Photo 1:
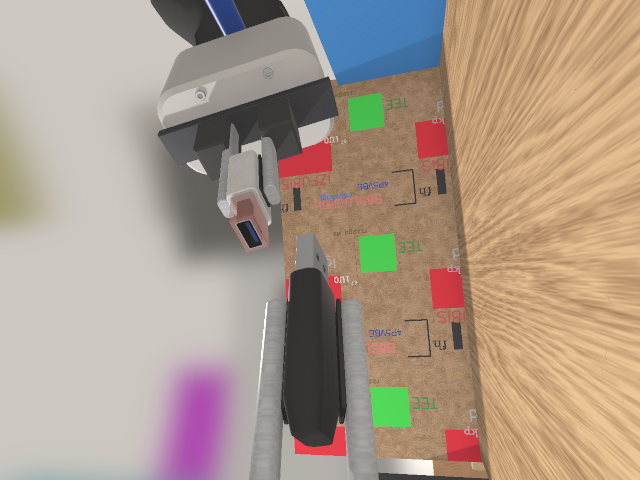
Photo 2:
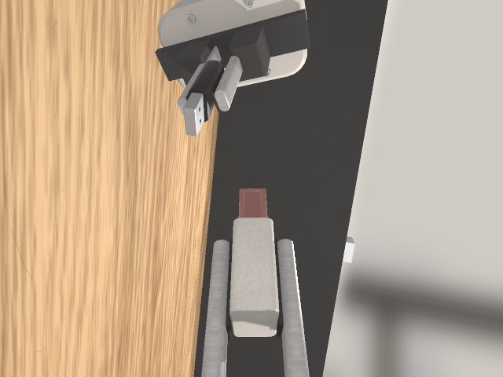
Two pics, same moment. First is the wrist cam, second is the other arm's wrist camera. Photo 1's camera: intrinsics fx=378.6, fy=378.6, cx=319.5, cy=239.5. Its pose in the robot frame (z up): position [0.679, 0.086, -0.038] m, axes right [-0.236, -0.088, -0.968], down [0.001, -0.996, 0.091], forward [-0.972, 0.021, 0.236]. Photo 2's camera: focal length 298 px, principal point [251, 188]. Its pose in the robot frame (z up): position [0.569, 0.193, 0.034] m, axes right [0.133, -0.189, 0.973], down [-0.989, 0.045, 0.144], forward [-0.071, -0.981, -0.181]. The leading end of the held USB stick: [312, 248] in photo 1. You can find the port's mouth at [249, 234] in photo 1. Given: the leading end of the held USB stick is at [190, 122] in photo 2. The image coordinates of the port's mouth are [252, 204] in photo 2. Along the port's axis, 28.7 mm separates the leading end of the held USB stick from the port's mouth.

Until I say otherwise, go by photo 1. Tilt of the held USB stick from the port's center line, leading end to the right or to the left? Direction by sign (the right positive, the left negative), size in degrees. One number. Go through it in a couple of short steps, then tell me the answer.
Leading end at [312, 248]
30 mm back along its center line: [312, 356]
If it were straight, that would be at [330, 350]
The difference has a component of 17.2 px to the left
At about 4.82 px/mm, that's 17.2 / 4.82 = 3.6 mm
Its rear end leans asin(3.6 / 30) = 7° that way, so its leading end points to the right
Answer: 7

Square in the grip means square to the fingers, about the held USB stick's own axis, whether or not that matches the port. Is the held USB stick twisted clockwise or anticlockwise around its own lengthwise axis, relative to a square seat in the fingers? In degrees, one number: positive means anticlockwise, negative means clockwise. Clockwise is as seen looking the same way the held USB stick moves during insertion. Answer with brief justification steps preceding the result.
Across its leading end, its midline runs from [304, 250] to [320, 246]
Square in the fingers, that would run from [304, 248] to [321, 248]
So it's rolled about 19° anticlockwise
Answer: 19

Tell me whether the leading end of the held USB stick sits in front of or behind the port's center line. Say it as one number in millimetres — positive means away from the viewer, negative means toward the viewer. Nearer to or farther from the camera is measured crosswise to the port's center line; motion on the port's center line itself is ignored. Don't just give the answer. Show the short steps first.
Photo 1: leading end at [312, 248], port at [249, 234]
Photo 2: leading end at [190, 122], port at [252, 204]
Let g be the gap along the axis, d the offset away from photo 1's camera, and s the offset to the right in photo 1
s ≈ 18.3 mm
In photo 1 it looks 3.6 mm out along the axis: 0.67 g + 0.74 d - 0.08 s = 3.6
In photo 2 it looks 30.7 mm out along the axis: 0.76 g - 0.62 d - 0.18 s = 30.7
Solving: g = 28.9 mm, d = -19.4 mm
Answer: -19.4

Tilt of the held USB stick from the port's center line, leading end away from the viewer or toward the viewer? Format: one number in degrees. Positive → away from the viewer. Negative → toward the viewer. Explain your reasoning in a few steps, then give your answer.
Leading end at [312, 248]
30 mm back along its center line: [312, 356]
If it were straight, that would be at [330, 350]
The difference has a component of 5.0 px away from the viewer
At about 2.52 px/mm, that's 5.0 / 2.52 = 2.0 mm
Its rear end leans asin(2.0 / 30) = 4° that way, so its leading end points toward the viewer
Answer: -4

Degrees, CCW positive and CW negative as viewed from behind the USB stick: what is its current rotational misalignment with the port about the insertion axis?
4°

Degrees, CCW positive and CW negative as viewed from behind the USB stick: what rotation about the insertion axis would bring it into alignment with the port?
-4°

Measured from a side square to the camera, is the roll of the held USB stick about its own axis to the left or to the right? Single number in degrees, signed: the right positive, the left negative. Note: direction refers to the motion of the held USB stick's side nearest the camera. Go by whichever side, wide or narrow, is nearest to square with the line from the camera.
-20
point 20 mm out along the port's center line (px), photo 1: [249, 278]
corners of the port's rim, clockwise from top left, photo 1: [235, 223], [249, 219], [262, 244], [249, 248]
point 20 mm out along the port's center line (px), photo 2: [252, 164]
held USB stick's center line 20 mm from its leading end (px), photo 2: [203, 97]
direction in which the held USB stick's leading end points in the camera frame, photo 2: [-0.13, 0.70, -0.70]
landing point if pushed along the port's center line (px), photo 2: [177, 176]
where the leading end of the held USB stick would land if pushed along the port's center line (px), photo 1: [301, 184]

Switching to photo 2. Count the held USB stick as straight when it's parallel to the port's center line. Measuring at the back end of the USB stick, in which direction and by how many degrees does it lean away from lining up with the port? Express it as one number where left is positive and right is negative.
-8°

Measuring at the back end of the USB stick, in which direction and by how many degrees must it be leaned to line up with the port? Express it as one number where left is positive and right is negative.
+8°
